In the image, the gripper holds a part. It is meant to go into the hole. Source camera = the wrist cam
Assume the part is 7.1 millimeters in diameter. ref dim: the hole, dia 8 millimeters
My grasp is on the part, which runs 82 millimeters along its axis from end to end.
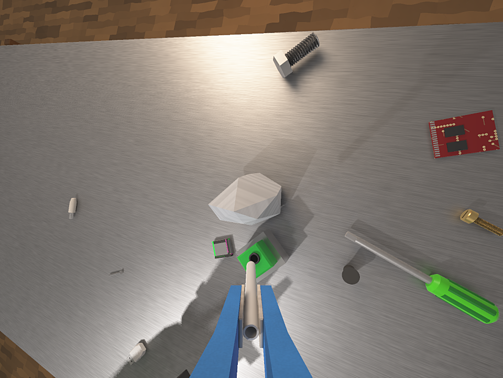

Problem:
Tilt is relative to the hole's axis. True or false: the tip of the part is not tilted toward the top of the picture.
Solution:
False

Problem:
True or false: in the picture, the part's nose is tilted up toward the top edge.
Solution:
True

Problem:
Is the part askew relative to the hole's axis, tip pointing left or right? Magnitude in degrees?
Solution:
20° left

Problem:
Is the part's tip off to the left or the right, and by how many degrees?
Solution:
The left, 20°

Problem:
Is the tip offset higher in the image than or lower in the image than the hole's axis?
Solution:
higher

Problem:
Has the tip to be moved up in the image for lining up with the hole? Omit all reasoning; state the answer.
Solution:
no
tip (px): [250, 265]
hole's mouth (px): [254, 258]
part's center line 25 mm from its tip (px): [250, 278]
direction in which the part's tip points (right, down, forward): [0.00, 0.00, 1.00]
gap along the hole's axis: 35.3 mm
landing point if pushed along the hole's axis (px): [263, 255]
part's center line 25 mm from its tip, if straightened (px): [238, 275]
